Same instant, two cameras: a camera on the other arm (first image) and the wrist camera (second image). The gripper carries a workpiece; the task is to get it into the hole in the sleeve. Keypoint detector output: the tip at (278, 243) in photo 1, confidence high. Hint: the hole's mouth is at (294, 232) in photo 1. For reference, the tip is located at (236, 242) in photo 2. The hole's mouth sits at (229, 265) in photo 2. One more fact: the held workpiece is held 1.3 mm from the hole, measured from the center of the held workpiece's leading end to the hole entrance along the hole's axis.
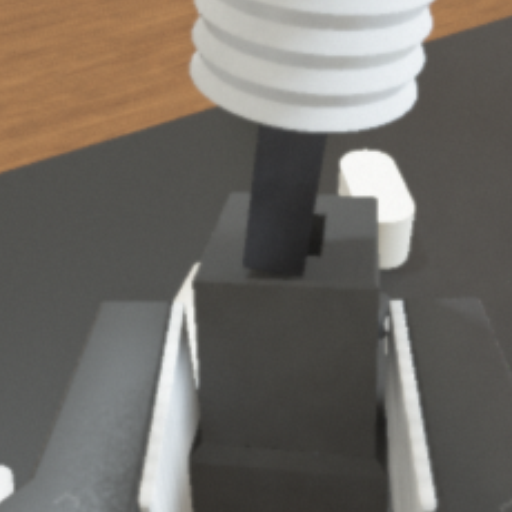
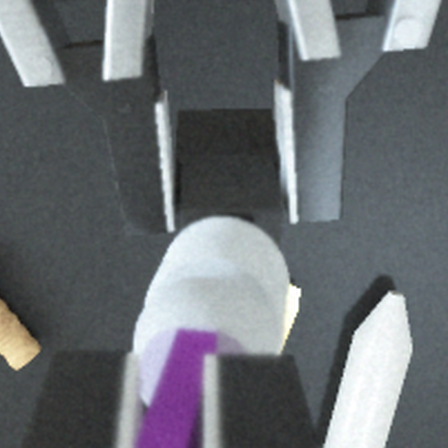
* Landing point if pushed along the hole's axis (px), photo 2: (236, 238)
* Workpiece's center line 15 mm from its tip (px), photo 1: (297, 114)
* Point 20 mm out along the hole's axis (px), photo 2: (233, 327)
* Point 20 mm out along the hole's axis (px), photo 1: (291, 55)
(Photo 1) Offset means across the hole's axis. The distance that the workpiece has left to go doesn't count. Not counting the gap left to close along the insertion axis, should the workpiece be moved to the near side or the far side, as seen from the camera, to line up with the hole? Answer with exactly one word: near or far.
far
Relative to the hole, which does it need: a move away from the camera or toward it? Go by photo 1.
away
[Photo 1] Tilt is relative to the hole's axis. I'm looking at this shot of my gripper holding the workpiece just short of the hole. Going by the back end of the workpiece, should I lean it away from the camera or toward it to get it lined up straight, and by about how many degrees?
Away from the camera, 9°
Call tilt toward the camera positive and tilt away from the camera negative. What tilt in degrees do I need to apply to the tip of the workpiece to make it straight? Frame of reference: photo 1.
+9°
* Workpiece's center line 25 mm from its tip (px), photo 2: (219, 301)
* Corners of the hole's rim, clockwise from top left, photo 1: (270, 211), (326, 213), (320, 255), (258, 253)
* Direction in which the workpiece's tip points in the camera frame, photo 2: [0.23, -0.34, 0.91]
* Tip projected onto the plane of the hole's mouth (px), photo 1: (278, 255)
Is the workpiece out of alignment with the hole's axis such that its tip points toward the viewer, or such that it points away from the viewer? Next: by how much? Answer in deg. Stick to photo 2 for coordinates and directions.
9° away
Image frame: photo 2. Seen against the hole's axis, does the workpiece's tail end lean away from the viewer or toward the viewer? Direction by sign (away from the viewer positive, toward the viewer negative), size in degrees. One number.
-9
